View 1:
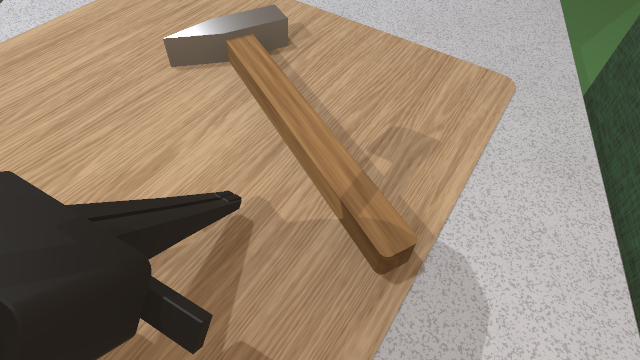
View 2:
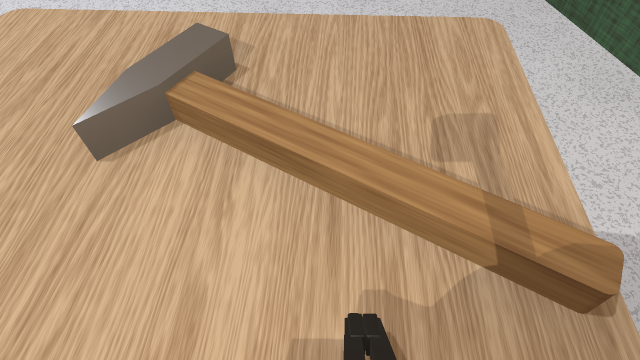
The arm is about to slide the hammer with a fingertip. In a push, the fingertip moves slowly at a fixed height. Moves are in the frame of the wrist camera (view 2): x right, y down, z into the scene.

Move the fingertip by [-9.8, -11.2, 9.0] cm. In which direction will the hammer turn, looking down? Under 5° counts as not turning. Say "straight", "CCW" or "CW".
CCW

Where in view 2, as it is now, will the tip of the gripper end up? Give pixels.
[191, 91]

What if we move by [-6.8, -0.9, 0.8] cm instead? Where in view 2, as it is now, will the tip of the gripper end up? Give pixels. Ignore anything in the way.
[197, 293]
